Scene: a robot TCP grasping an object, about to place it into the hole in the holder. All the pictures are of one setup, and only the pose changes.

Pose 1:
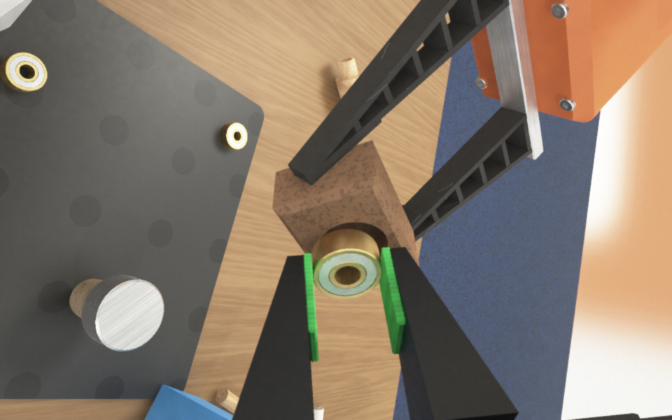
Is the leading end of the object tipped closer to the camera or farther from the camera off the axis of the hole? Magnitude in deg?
Farther, 8°
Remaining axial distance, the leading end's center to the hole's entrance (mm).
3 mm

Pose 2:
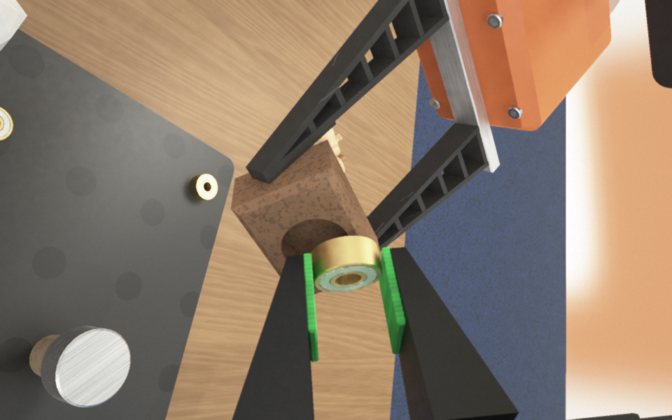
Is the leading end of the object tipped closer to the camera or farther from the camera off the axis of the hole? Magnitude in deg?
Closer, 21°
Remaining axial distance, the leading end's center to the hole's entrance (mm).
3 mm

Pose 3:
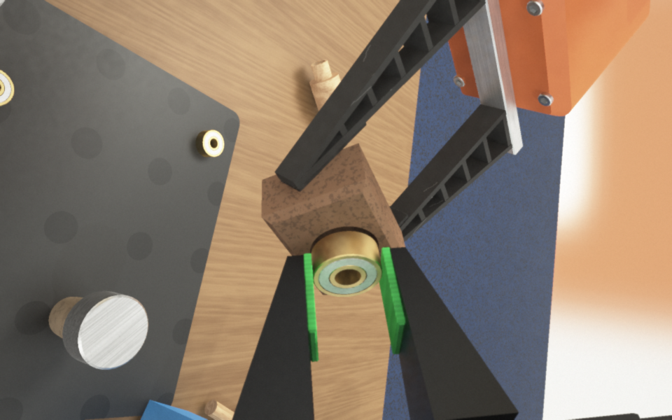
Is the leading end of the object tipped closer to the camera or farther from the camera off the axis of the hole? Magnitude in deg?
0°
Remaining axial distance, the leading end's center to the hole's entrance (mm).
2 mm

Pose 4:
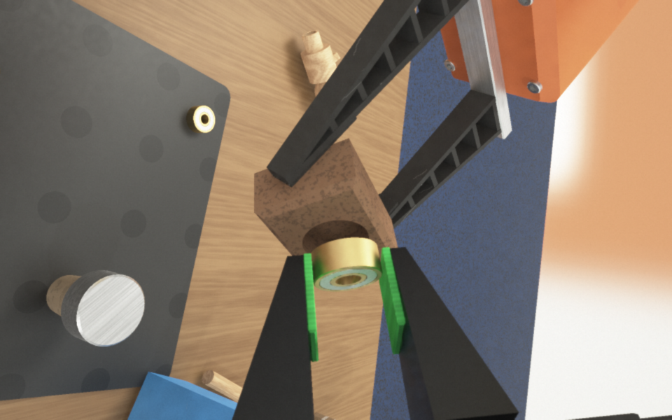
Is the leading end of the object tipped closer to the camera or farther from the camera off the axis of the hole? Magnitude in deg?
Closer, 13°
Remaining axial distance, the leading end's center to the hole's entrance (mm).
6 mm

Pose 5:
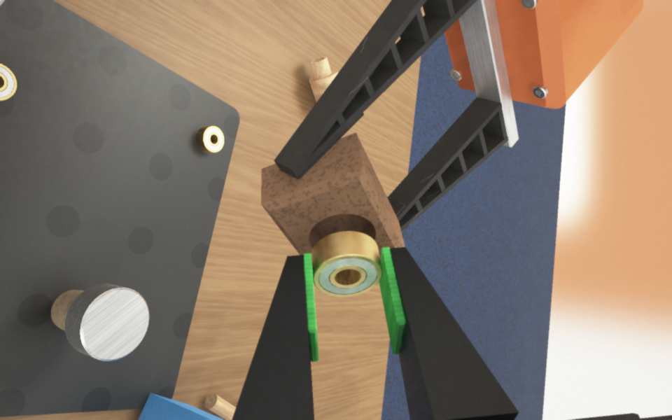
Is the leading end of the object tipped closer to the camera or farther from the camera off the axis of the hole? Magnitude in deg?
0°
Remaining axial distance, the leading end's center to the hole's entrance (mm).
6 mm

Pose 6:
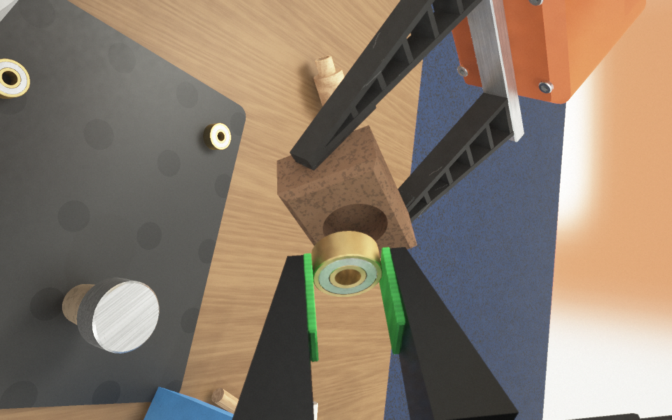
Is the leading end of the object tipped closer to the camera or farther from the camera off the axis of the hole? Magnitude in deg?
0°
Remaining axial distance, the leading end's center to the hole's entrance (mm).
10 mm

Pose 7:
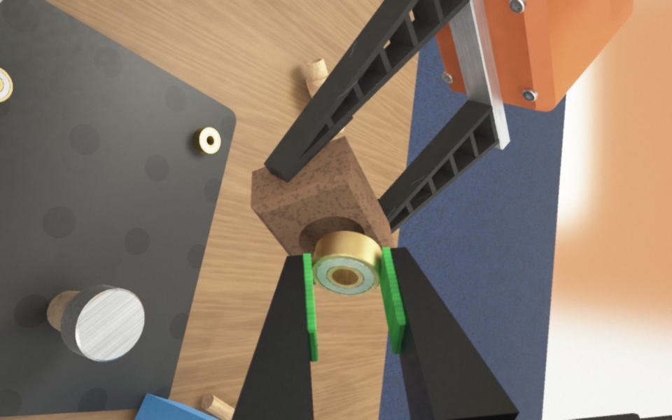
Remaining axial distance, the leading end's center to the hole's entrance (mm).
7 mm

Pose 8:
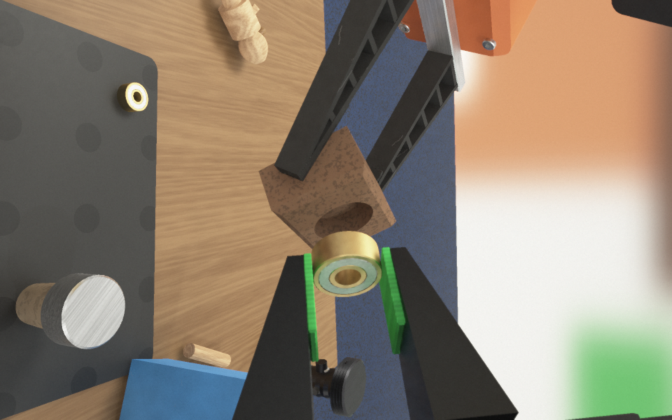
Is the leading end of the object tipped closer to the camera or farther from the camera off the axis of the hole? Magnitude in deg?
Farther, 15°
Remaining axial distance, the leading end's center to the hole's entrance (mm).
15 mm
